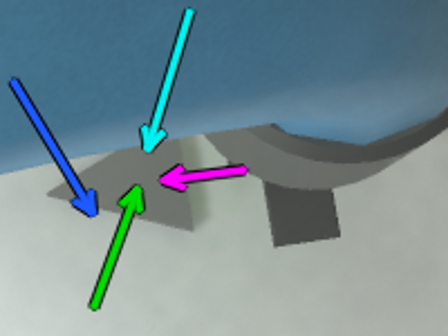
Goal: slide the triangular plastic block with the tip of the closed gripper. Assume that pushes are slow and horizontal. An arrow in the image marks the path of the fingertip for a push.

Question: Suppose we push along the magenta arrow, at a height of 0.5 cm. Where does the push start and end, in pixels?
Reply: From (243, 170) to (164, 180)

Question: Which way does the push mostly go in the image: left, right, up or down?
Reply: left

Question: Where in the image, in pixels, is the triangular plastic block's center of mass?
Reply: (138, 180)

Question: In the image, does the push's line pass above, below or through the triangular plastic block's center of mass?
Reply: Through it

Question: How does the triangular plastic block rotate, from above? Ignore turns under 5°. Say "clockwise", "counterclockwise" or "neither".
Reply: neither
